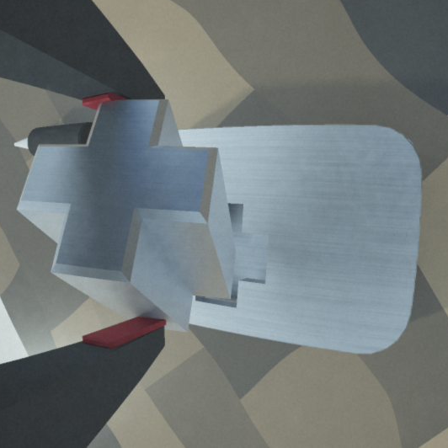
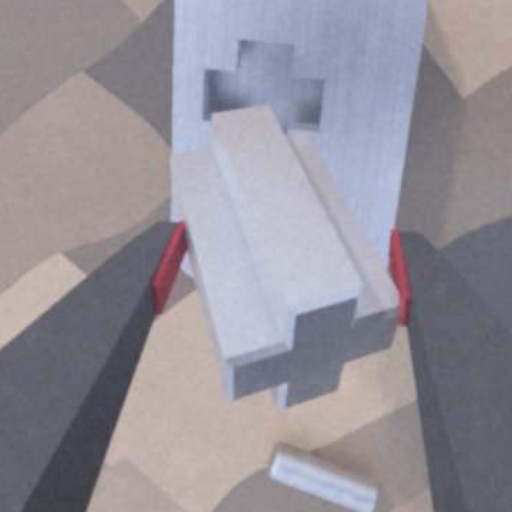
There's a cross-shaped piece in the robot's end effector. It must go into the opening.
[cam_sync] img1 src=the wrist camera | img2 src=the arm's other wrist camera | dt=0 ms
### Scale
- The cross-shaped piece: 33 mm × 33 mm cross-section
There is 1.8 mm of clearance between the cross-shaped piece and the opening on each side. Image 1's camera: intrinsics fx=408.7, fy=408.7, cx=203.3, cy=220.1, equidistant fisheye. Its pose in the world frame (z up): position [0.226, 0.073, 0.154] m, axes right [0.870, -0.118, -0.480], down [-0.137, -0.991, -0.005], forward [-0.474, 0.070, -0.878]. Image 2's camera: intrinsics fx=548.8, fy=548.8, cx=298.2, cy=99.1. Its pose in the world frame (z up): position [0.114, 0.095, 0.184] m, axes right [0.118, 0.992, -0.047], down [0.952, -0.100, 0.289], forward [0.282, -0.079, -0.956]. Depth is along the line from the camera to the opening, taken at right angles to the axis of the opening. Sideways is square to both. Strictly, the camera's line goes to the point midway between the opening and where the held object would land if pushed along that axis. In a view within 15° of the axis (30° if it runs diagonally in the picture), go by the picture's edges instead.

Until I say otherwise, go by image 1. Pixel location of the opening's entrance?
(218, 254)

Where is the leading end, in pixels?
(173, 270)

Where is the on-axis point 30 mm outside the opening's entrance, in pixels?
(172, 261)

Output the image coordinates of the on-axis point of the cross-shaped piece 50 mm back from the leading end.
(114, 182)

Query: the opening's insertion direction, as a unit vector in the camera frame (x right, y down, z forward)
[0.48, 0.00, 0.88]

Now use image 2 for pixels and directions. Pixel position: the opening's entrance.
(262, 100)

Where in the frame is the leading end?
(238, 159)

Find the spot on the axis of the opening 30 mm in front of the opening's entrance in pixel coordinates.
(249, 135)

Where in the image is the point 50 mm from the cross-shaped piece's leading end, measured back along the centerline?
(313, 343)

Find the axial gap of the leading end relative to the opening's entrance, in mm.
35.9 mm

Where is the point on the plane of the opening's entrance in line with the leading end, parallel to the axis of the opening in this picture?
(256, 113)

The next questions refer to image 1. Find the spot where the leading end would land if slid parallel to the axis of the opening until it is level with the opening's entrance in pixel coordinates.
(229, 260)

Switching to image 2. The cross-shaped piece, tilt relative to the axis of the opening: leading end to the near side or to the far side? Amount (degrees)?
near side, 11.2 degrees

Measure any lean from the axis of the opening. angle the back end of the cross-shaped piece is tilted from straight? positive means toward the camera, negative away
-11.2°

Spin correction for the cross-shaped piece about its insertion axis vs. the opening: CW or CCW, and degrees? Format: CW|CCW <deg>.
CW 3.7

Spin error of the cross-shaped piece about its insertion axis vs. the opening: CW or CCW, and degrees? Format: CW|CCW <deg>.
CCW 3.7

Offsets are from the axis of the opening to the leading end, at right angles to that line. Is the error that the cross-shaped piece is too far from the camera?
Yes

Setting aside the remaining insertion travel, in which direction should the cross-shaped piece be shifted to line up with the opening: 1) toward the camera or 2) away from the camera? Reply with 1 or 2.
1

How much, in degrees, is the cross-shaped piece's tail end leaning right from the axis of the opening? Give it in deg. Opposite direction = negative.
28.7

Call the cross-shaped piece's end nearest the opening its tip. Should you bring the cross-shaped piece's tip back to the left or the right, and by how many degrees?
The right, 28.7°
